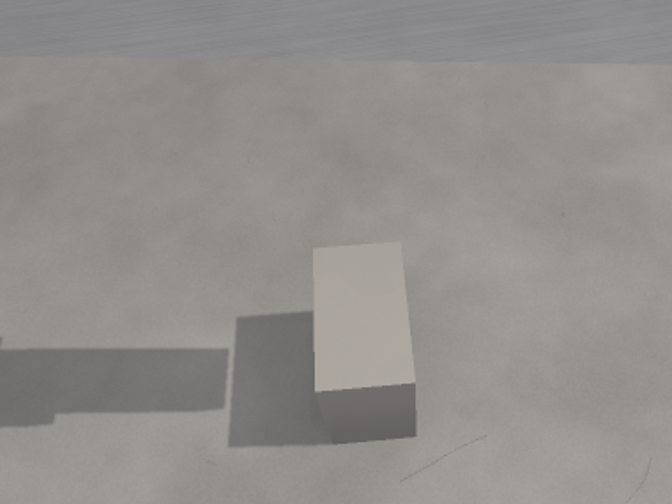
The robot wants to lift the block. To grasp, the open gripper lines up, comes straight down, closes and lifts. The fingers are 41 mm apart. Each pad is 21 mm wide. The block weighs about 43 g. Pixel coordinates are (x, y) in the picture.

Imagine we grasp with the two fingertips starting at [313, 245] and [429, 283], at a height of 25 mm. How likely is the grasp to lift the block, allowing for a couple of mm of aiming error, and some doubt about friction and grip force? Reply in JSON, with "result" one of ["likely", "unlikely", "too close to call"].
{"result": "too close to call"}
